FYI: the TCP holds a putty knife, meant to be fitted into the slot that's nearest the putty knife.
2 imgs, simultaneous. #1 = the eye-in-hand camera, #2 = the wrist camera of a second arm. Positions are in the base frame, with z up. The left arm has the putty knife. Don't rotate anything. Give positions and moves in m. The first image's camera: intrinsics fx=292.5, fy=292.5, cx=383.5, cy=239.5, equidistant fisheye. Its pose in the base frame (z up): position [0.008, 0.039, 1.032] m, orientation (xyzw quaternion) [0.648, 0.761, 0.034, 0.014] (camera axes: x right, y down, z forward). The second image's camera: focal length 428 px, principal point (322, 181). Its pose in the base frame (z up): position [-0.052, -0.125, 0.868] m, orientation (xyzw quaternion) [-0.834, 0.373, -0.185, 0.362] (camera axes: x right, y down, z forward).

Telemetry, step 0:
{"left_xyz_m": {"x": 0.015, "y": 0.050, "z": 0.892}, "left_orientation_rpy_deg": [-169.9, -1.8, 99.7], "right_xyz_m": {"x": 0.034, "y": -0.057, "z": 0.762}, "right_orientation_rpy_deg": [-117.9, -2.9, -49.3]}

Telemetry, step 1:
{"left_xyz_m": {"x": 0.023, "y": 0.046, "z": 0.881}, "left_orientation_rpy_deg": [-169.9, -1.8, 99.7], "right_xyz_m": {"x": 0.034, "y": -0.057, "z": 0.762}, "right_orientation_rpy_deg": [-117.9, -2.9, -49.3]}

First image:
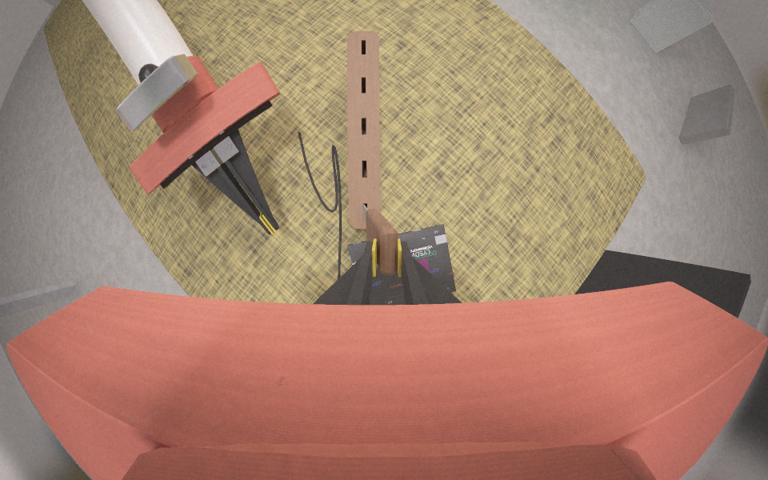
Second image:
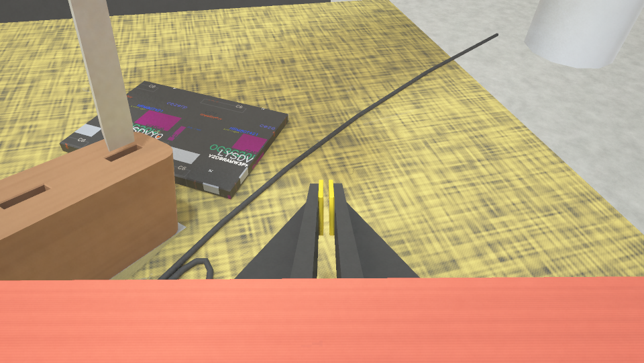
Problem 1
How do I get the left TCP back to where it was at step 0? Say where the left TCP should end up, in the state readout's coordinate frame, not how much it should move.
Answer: {"x": 0.015, "y": 0.050, "z": 0.892}
